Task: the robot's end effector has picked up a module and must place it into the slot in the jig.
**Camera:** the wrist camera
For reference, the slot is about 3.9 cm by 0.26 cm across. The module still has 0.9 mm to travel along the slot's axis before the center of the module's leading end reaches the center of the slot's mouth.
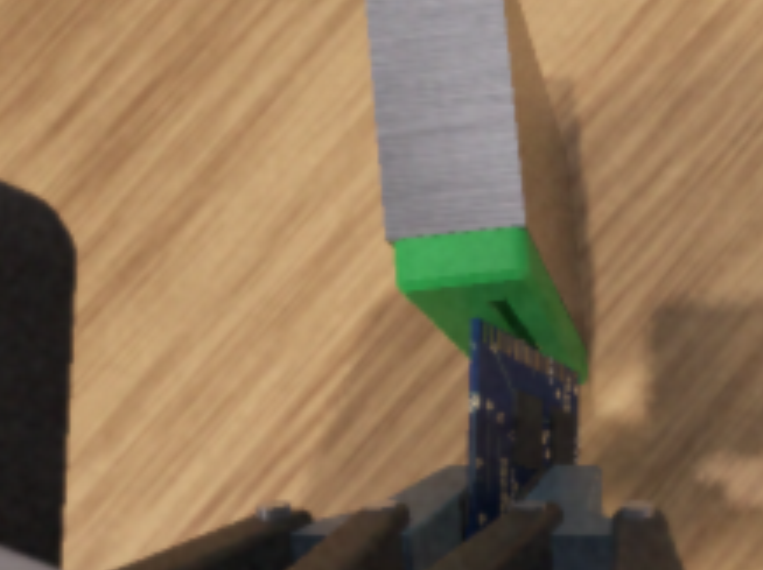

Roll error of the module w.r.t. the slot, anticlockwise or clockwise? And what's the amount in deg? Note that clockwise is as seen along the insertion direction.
18 deg anticlockwise
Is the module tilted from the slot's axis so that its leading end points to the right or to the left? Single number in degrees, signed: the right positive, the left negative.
6
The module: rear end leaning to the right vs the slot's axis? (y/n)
No
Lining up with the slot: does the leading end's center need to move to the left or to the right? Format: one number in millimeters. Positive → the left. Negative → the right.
1.2
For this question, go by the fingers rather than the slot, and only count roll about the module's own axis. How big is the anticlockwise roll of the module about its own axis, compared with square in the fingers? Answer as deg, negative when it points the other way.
18
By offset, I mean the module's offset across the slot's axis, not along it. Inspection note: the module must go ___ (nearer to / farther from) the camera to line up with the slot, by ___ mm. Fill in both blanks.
Nearer to, 3.7 mm
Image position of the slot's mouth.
(523, 338)
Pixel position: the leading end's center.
(531, 348)
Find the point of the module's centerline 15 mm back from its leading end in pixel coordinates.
(530, 425)
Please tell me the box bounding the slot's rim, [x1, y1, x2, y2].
[489, 300, 550, 367]
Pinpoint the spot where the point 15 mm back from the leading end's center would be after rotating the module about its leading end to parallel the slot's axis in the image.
(539, 424)
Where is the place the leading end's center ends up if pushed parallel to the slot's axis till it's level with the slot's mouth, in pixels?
(531, 344)
